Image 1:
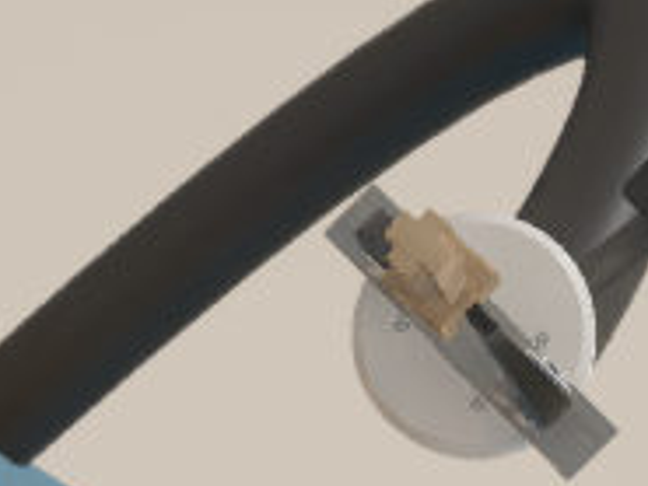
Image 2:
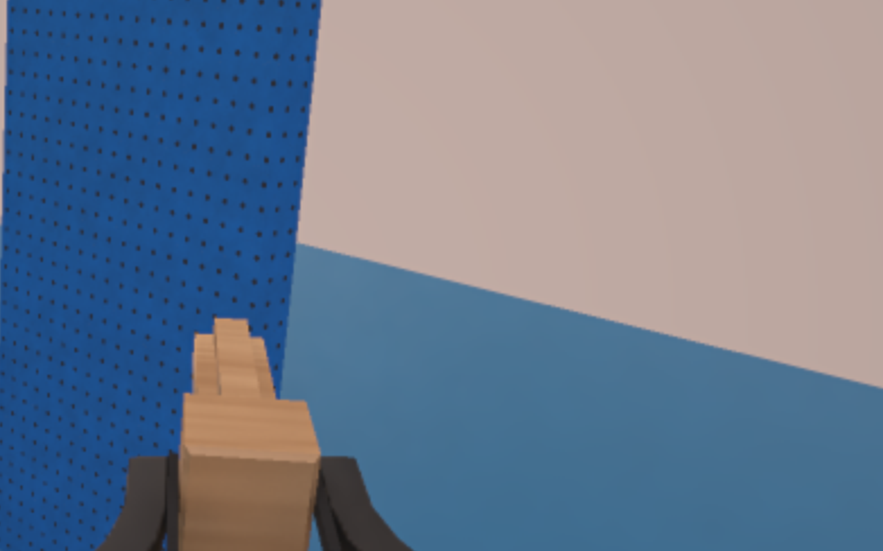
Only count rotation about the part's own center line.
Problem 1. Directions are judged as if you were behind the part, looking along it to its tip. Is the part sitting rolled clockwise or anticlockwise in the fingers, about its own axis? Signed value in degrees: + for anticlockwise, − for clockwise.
-4

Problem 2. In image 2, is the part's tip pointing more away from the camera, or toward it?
away
